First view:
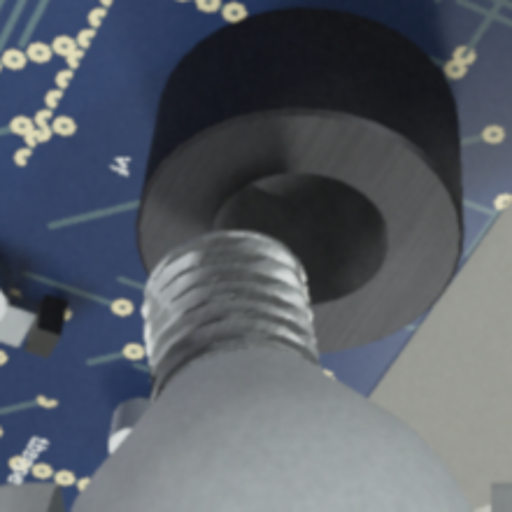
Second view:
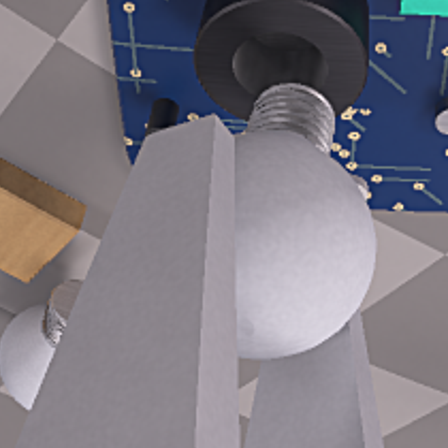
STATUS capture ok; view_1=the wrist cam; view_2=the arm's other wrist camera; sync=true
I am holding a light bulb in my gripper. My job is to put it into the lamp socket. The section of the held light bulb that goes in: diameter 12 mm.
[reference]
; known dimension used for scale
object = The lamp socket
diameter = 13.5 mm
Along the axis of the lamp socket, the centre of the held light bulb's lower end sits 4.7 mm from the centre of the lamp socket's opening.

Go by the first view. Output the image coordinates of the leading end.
(223, 286)

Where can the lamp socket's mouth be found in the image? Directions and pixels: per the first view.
(300, 240)

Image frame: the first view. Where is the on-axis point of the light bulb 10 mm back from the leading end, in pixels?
(238, 390)

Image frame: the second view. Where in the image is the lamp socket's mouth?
(279, 68)

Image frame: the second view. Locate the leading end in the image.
(294, 116)

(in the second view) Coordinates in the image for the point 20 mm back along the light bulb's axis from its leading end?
(270, 205)

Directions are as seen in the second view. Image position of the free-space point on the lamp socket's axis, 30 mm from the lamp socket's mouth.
(258, 232)

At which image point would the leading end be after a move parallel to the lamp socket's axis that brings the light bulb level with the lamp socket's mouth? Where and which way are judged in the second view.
(297, 94)

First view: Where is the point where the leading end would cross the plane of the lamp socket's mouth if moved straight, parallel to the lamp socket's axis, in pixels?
(229, 241)

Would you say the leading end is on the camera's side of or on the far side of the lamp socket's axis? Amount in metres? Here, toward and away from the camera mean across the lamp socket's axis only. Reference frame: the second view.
0.0046 m to the far side

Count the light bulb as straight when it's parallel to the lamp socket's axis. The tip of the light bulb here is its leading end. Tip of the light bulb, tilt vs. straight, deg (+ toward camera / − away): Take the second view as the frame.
-9°

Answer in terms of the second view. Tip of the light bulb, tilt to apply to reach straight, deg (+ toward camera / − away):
9°
